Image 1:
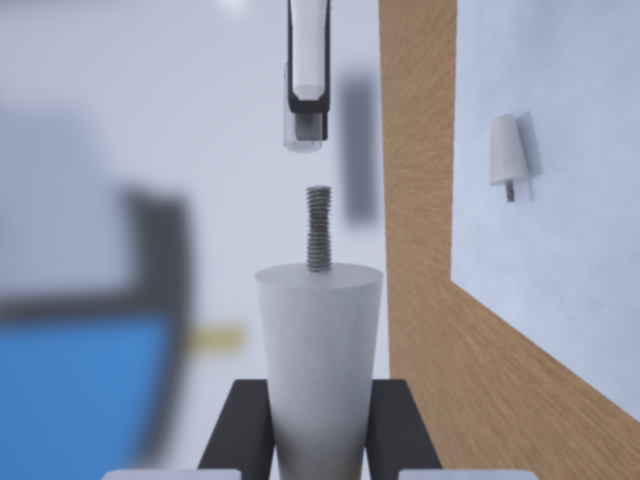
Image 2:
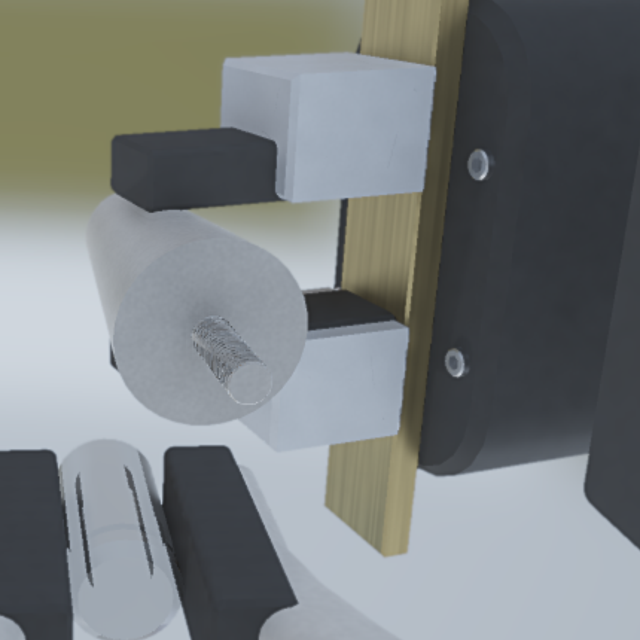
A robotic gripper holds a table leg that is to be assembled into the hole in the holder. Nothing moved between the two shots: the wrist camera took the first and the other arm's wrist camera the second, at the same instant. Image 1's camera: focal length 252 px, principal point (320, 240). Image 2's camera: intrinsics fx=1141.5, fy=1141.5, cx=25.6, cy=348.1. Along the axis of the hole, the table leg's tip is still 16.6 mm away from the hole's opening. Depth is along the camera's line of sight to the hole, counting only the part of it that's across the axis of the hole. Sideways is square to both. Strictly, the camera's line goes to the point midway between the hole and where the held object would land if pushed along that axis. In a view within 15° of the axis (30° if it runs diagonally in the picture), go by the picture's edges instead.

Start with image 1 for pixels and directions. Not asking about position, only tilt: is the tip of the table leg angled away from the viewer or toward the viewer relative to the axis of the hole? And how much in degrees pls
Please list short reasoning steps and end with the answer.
If it were straight, the table leg would be seen about 77° from end-on
It's seen about 82° from end-on
Its tail end leans 82 - 77 = 5° away from the viewer, so its tip points toward the viewer
Answer: toward, 5°

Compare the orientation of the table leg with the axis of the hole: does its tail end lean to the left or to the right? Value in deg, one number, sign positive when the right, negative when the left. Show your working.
Tip at (318, 186)
50 mm back along its center line: (320, 405)
If it were straight, that would be at (318, 420)
The difference has a component of 2.1 px to the right
At about 4.5 px/mm, that's 2.1 / 4.5 = 0.5 mm
Its tail end leans asin(0.5 / 50) = 1° that way, so its tip points to the left
Answer: 1

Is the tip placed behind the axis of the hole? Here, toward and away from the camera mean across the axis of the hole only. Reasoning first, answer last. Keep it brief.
Image 1: tip at (318, 186), hole at (302, 146)
Image 2: tip at (250, 384), hole at (104, 482)
Let g be the gap along the axis, d the offset away from image 1's camera, and s the offset to the right in image 1
s ≈ 4.0 mm
In image 1 it looks 8.1 mm out along the axis: 0.93 g + 0.37 d - 0.01 s = 8.1
In image 2 it looks 20.2 mm across the axis (right is positive): -0.99 d + 0.13 s = 20.2
Solving: g = 16.7 mm, d = -19.9 mm
Answer: no
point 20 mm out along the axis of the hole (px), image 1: (302, 214)
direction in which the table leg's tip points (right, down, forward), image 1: [-0.01, -1.00, -0.07]
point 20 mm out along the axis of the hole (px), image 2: (91, 412)
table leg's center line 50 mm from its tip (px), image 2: (161, 272)
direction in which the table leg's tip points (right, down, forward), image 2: [0.11, 0.34, -0.93]
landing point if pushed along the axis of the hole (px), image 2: (280, 439)
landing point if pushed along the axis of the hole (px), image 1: (318, 111)
